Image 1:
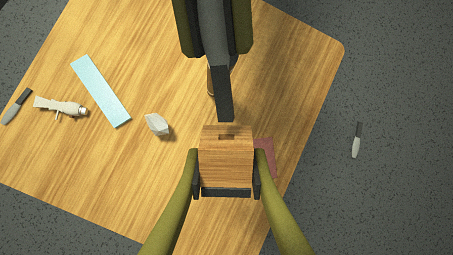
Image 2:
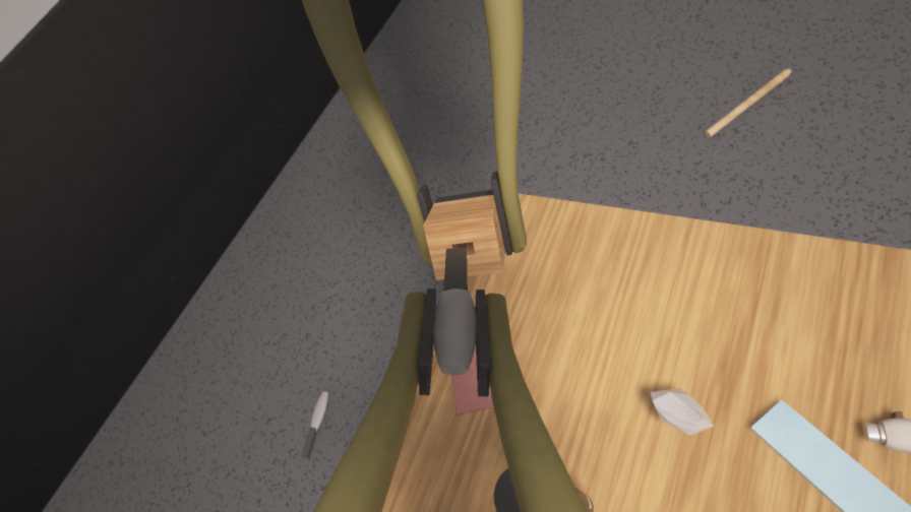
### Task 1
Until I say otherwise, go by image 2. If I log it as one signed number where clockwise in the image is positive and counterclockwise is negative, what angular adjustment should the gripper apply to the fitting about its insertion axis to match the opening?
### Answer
-9.9°
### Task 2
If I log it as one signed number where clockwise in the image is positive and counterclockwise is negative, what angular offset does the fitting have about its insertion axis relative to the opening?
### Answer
9.9°
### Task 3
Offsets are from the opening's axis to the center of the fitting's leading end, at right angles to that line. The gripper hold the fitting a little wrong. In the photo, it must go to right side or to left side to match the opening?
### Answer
Right side
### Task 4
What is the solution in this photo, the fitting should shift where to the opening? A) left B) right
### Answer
B
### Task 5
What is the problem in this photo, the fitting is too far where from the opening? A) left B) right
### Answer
A
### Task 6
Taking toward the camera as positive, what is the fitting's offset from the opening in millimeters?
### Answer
2.7 mm
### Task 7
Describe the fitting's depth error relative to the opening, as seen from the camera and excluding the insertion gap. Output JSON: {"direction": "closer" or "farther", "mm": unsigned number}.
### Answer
{"direction": "closer", "mm": 2.7}
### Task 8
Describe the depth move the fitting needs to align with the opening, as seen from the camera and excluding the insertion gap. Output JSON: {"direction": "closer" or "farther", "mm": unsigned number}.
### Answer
{"direction": "farther", "mm": 2.7}
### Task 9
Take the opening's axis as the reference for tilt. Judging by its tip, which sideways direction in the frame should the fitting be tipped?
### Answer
Right
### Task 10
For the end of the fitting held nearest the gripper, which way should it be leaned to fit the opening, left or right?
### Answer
left
